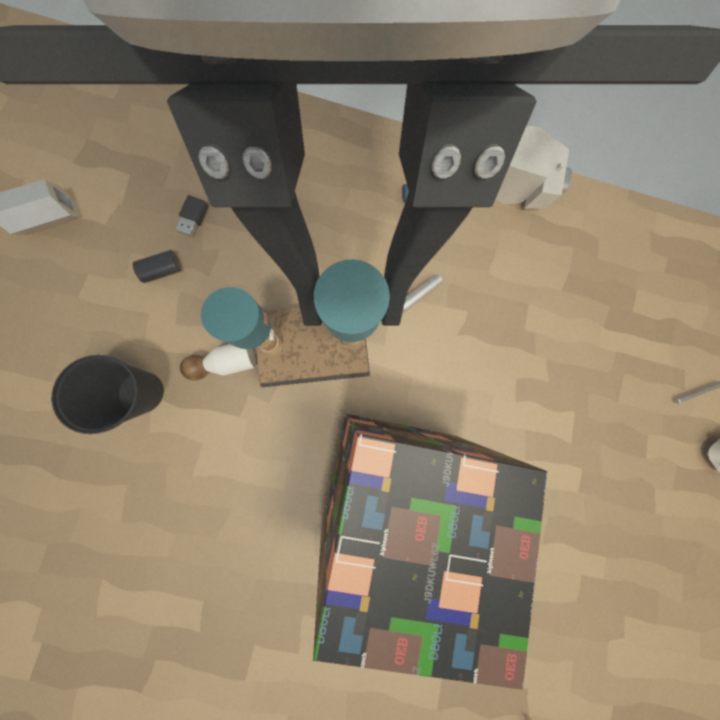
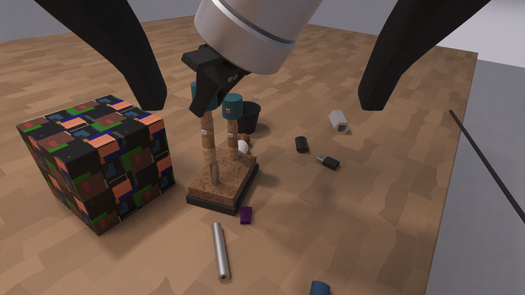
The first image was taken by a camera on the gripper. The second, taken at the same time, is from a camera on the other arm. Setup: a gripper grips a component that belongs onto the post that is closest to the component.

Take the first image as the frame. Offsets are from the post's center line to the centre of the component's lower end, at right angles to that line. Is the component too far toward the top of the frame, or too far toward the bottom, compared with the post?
Too far toward the bottom
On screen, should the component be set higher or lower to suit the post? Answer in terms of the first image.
higher
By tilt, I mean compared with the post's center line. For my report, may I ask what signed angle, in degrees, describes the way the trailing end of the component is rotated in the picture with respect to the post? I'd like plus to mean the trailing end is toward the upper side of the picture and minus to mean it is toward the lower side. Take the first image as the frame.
-3.3°
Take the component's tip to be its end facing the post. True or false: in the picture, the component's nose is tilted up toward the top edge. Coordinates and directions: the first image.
True
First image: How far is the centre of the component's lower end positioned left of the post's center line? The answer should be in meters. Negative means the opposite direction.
-0.0023
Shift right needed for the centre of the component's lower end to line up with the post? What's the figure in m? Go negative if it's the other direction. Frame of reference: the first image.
-0.0023
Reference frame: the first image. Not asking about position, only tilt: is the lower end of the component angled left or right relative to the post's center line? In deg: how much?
4.8° right
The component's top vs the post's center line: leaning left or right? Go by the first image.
Left
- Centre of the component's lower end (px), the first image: [351, 335]
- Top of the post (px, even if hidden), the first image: [348, 330]
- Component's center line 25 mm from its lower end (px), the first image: [351, 328]
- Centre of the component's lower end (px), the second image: [209, 161]
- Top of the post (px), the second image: [213, 161]
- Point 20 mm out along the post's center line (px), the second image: [212, 146]
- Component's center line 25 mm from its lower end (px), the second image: [208, 140]
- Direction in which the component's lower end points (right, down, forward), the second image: [-0.03, 0.87, 0.48]
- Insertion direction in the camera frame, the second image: [-0.04, 0.82, 0.57]
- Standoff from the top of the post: 0.0008 m
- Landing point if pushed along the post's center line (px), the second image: [210, 161]
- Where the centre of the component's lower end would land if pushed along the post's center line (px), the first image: [351, 335]
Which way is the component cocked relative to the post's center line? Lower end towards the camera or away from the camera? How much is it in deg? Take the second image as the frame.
5.9° towards
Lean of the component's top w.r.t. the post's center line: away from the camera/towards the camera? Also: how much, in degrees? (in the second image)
5.9° away
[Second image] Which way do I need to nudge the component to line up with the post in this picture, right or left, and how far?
Right, 4.0 mm
